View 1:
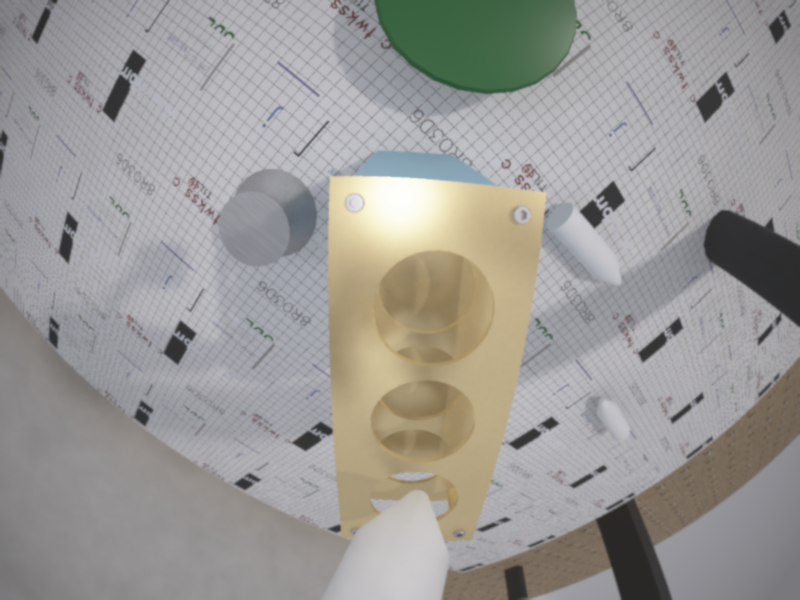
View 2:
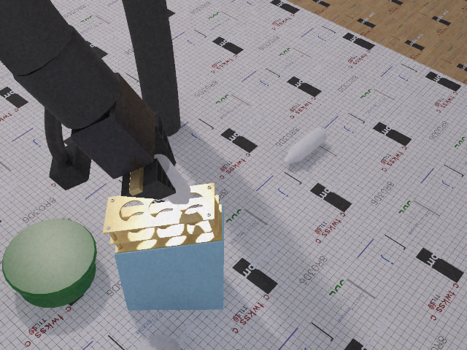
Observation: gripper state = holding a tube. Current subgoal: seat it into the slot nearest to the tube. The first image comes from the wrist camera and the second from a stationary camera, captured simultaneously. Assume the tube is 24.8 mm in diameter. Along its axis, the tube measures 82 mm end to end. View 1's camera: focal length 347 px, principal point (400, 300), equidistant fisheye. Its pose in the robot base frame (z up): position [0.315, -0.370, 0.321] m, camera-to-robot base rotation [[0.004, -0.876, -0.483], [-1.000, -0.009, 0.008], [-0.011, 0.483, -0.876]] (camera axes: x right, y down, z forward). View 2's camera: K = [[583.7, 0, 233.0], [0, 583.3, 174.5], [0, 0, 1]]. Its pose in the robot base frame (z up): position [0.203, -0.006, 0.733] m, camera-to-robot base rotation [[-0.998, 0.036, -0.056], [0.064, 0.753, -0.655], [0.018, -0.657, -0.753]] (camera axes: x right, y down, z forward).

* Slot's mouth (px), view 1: (414, 501)
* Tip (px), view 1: (418, 497)
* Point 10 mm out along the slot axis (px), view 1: (415, 525)
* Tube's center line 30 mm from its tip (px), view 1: (391, 576)
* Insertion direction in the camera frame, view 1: [0.00, -0.30, 0.96]
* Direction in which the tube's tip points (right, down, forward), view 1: [0.24, -0.20, 0.95]
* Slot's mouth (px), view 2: (191, 202)
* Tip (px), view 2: (186, 201)
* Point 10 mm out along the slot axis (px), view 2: (188, 196)
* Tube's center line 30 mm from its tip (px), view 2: (176, 189)
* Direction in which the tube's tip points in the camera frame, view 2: [0.25, 0.42, 0.87]
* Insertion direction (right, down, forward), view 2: [0.19, 0.64, 0.74]
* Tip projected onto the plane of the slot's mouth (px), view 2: (186, 202)
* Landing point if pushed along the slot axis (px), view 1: (418, 491)

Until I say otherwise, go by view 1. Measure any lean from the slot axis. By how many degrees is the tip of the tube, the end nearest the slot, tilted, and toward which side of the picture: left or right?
14° to the right

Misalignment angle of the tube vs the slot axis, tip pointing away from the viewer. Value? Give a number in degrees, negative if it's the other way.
6

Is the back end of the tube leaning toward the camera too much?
Yes

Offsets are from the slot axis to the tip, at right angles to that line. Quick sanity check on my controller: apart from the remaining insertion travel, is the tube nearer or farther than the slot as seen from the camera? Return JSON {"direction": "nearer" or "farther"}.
{"direction": "nearer"}

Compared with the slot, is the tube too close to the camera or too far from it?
Too close

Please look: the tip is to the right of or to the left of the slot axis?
Right

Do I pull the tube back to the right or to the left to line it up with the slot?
left
